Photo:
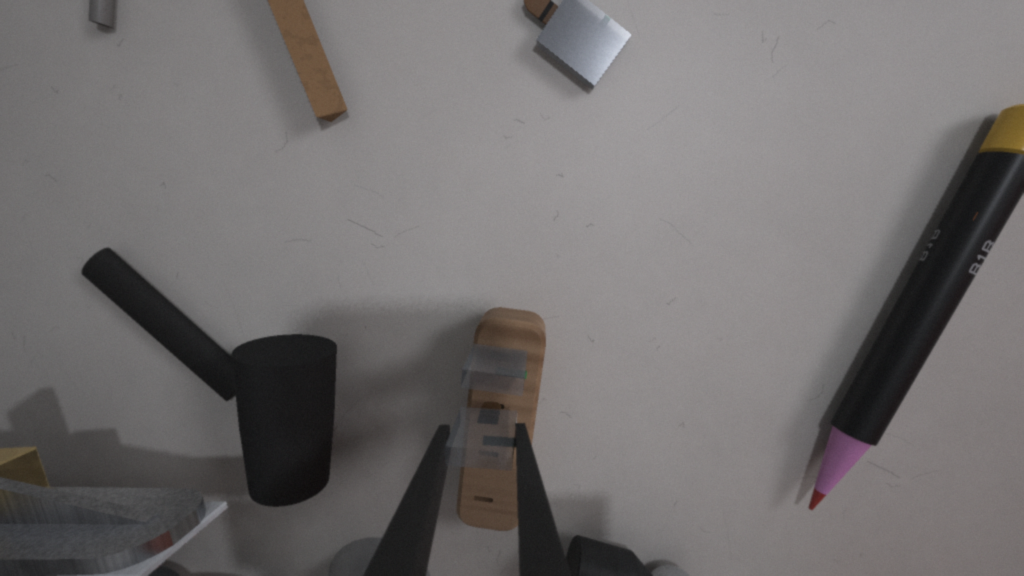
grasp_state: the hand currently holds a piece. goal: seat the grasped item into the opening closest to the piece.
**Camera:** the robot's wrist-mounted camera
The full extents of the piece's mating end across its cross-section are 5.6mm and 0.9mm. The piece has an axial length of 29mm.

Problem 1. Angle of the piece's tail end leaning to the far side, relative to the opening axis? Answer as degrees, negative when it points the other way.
0.0
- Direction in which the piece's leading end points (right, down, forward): [0.07, -0.21, 0.98]
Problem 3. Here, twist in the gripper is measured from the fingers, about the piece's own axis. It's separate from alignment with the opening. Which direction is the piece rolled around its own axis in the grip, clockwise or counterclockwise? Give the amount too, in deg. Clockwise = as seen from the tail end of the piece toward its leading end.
Clockwise, 3.5°
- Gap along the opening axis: 2.1 mm
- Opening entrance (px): (494, 405)
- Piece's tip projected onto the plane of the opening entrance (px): (493, 399)
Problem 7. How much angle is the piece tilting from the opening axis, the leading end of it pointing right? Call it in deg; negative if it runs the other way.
0.0
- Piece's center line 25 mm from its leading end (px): (481, 448)
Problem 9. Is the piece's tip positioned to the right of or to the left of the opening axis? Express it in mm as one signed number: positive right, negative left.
-0.7
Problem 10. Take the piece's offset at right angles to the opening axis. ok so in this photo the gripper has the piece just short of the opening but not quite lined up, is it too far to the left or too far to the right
too far to the left
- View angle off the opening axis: 26.7°
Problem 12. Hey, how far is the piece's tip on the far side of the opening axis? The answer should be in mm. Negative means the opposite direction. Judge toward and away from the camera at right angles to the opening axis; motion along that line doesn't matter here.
-1.9
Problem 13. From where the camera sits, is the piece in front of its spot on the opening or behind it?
in front
